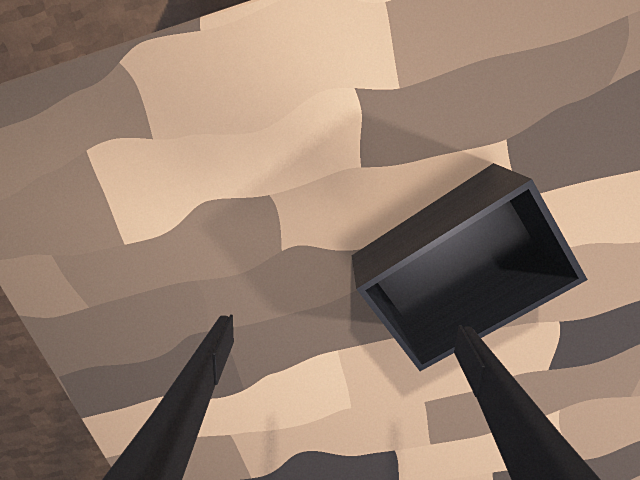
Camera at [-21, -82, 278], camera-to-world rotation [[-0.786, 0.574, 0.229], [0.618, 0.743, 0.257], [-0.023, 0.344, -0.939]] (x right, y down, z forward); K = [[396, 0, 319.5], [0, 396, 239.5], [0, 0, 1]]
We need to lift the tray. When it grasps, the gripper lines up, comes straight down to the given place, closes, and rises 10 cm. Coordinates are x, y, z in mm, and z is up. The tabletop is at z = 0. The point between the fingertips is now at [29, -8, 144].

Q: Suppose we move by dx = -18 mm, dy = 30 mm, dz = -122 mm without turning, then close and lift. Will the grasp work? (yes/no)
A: yes

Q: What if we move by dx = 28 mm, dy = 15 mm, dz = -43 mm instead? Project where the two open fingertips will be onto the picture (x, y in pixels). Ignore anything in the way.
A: [231, 331] and [399, 338]

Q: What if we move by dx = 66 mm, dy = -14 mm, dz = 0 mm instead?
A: [96, 388] and [303, 398]

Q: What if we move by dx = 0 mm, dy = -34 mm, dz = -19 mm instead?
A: [190, 247] and [399, 256]

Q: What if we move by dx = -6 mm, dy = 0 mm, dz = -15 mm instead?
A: [251, 302] and [457, 311]

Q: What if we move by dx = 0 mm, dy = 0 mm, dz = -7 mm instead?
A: [237, 319] and [451, 329]

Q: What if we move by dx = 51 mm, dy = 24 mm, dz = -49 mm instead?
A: [215, 357] and [373, 365]

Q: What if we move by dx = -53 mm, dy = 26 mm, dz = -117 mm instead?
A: [359, 215] and [493, 221]

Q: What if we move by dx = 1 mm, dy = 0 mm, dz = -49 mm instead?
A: [253, 277] and [424, 285]
